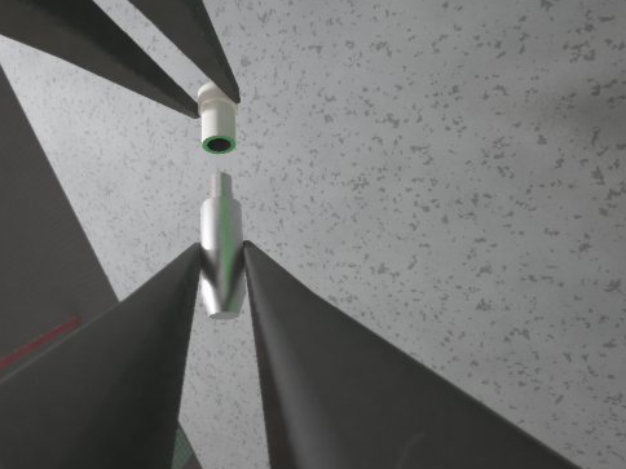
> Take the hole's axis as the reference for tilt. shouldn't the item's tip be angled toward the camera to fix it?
yes
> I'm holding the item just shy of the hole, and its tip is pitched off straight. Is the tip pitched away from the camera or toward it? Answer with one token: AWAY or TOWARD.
AWAY
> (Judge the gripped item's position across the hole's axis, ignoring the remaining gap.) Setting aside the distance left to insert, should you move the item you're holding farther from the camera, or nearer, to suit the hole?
Nearer
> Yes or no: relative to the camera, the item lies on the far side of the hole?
Yes
